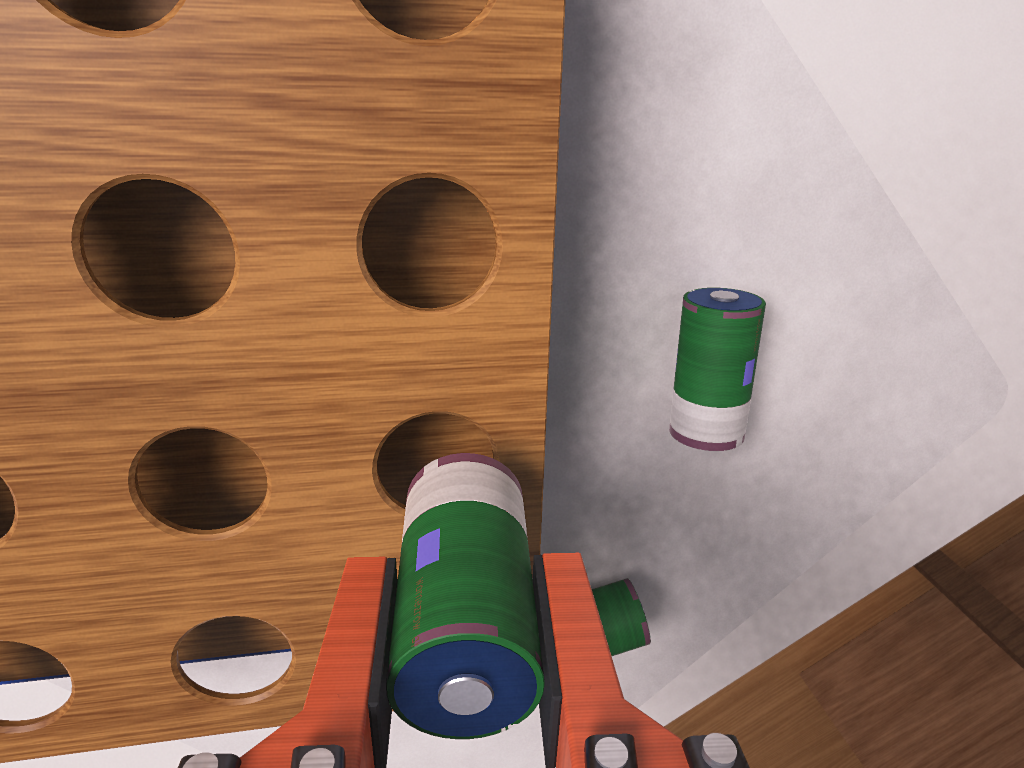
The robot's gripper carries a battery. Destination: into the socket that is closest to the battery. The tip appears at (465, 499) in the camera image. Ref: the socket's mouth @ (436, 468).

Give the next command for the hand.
Tilt the battery's tail end 7 deg to the right and 4 deg toward the viewer, pivoting on its tip. Move the battery 5 mm to the left and 1 mm toward the viewer. Then slide it straight in.
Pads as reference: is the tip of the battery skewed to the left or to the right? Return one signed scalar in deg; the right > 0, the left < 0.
0
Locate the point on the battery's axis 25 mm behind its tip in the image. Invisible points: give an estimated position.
(465, 580)
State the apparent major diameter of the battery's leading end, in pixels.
115 px
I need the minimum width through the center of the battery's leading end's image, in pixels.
91 px
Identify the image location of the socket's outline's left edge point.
(378, 479)
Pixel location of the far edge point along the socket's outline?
(446, 516)
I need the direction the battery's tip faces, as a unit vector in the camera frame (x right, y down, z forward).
[-0.06, -0.48, 0.87]
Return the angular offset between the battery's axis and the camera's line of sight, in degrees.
38 deg
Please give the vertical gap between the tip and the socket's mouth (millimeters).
14 mm
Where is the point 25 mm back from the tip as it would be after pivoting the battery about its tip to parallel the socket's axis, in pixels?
(480, 571)
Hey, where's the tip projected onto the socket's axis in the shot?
(441, 500)
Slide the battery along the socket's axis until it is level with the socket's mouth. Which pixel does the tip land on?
(458, 468)
